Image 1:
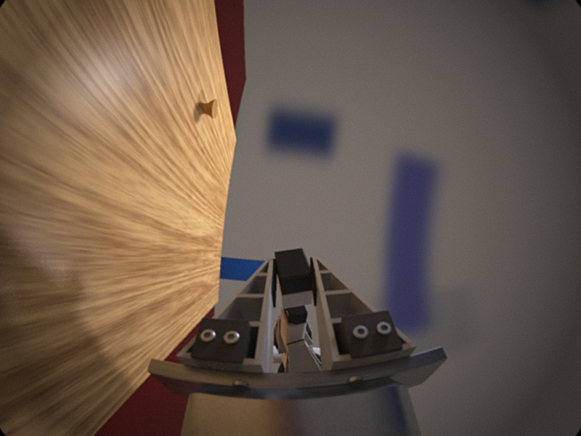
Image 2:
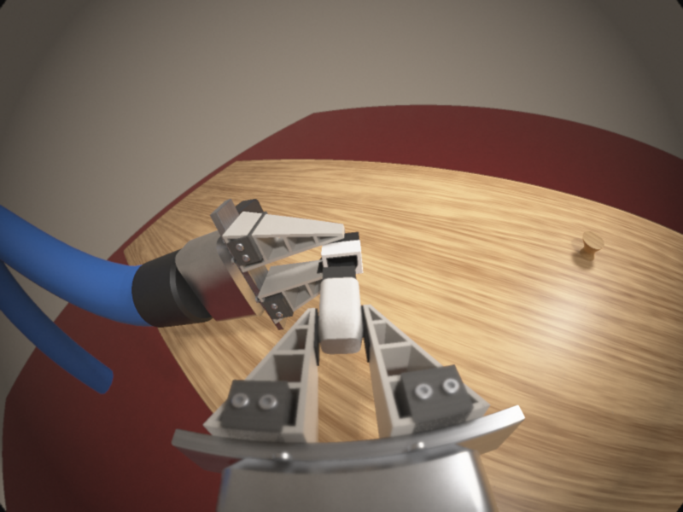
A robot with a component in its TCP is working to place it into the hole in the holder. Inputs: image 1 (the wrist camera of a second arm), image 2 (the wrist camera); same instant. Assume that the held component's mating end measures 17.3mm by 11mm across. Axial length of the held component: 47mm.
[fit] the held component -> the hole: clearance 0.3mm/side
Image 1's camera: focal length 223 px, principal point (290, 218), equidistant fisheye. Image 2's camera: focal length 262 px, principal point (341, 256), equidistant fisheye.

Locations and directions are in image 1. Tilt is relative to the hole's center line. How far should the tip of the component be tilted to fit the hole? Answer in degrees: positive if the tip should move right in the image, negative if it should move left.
-4°

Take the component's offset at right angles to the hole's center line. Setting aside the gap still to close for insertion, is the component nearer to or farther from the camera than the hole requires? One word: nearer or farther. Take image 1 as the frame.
nearer

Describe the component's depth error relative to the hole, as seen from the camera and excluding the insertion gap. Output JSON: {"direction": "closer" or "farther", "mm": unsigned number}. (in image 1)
{"direction": "closer", "mm": 1.7}

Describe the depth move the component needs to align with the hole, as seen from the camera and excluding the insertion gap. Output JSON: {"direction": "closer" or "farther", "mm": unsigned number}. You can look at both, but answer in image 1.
{"direction": "farther", "mm": 1.7}
